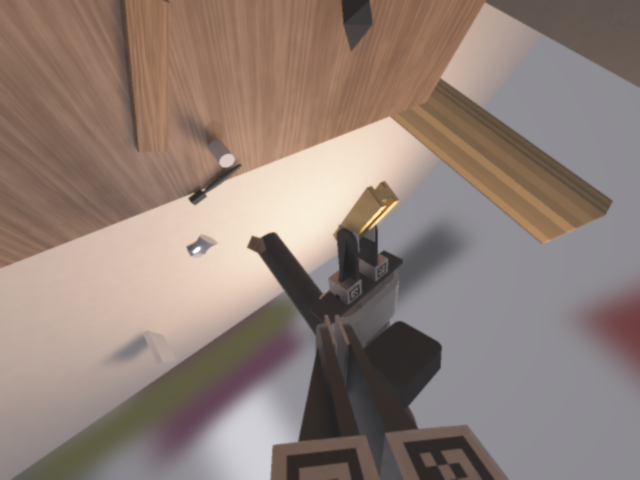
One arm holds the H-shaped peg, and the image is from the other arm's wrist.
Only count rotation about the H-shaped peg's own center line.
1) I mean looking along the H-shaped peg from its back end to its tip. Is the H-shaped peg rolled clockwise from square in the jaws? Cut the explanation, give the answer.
No

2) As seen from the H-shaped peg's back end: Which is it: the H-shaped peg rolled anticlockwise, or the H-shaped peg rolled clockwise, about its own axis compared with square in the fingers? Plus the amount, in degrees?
Anticlockwise, 7 deg

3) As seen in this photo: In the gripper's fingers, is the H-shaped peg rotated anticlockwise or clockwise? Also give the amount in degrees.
Clockwise, 7 deg
